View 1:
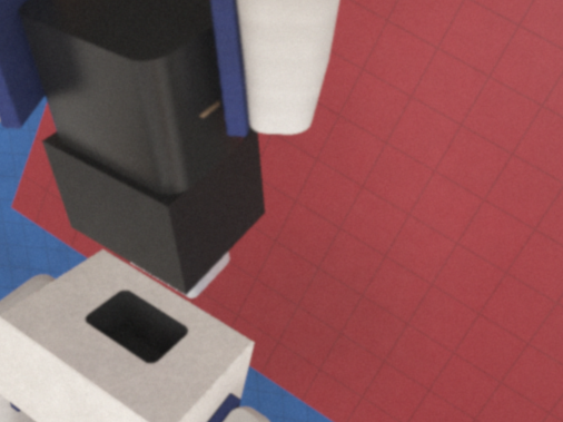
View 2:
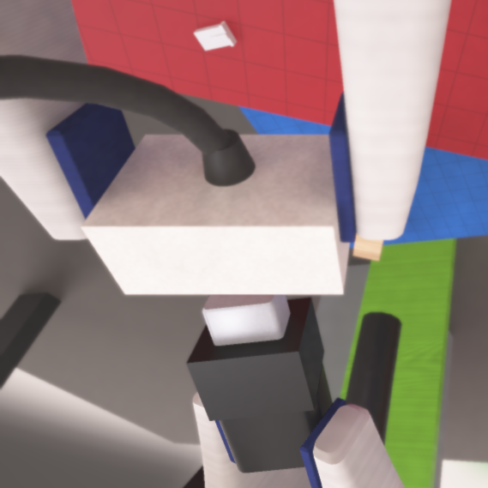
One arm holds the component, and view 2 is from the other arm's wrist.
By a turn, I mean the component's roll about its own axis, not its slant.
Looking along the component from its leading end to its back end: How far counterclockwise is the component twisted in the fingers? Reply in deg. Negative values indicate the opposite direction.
29
